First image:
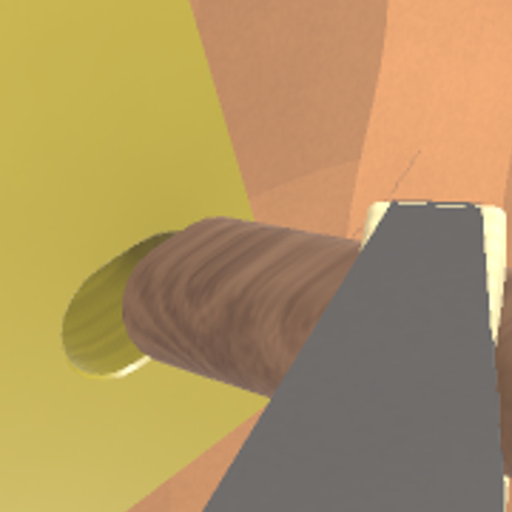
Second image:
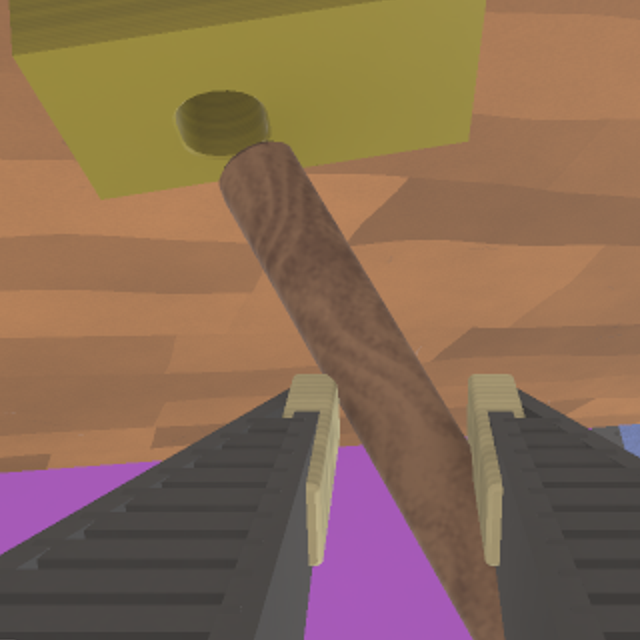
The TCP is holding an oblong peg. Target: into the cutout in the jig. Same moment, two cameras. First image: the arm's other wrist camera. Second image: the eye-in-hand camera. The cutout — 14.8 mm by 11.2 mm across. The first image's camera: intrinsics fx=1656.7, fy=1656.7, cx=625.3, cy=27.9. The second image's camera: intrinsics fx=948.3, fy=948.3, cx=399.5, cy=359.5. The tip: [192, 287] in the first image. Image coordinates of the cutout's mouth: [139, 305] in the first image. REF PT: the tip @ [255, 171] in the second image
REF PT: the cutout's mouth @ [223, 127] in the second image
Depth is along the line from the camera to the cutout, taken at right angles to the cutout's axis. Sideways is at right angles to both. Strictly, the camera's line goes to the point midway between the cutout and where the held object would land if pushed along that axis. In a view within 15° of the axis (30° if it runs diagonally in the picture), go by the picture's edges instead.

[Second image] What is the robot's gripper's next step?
Tilt the oblong peg's back end 19.1° to the left, pivoting on its tip. Move the oblong peg 3 mm to the left and 2 mm toward the viewer. Then push it straight in.
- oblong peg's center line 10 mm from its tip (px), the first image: [250, 302]
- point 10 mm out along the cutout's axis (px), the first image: [206, 352]
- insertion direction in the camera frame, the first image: [-0.74, -0.30, 0.60]
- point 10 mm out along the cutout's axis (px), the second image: [232, 195]
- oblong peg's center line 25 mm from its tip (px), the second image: [347, 328]
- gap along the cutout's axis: 6 mm
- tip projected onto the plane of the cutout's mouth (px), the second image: [249, 134]
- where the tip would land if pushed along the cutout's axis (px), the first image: [155, 262]
